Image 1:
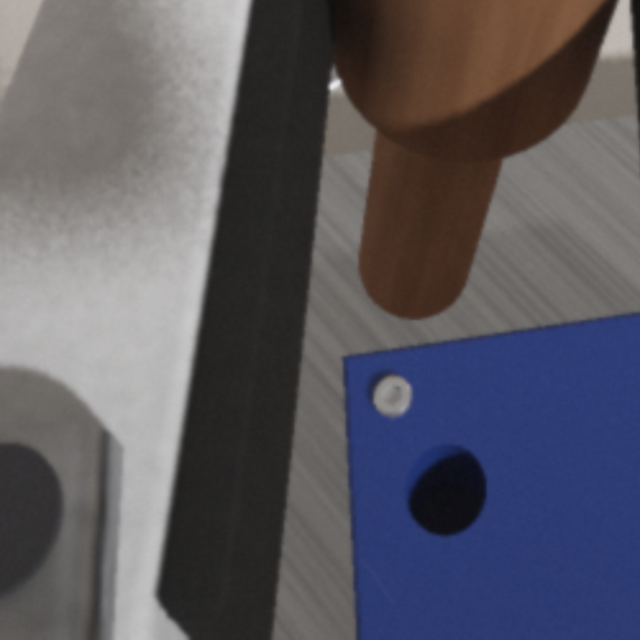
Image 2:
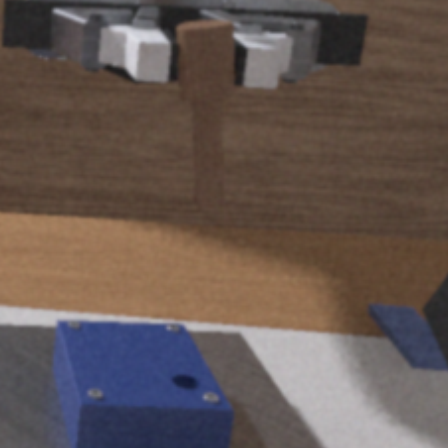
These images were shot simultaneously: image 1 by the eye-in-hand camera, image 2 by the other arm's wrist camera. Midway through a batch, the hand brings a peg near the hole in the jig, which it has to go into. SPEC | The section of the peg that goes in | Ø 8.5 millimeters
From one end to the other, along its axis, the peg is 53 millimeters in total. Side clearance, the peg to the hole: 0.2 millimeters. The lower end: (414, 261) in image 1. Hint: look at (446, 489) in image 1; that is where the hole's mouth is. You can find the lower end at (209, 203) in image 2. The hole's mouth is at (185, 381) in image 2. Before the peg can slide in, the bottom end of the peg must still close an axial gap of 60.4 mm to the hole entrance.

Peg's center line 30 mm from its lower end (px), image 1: (457, 62)
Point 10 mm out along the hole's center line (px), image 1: (442, 463)
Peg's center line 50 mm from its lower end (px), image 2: (205, 35)
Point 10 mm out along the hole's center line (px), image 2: (189, 353)
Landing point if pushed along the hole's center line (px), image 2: (187, 383)
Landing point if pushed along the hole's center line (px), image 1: (444, 477)
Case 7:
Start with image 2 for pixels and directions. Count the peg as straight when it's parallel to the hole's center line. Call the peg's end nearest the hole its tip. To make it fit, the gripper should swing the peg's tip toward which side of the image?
Left
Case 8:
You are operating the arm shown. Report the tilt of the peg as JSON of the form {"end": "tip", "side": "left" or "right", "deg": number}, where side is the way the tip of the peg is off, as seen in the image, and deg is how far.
{"end": "tip", "side": "right", "deg": 8}
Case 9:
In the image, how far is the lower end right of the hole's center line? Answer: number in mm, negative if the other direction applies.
+0.4
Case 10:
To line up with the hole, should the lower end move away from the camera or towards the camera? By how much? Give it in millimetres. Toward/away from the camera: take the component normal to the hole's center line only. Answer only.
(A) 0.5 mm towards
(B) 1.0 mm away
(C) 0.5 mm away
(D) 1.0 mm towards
B
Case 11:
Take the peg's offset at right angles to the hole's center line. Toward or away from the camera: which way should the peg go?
Away from the camera
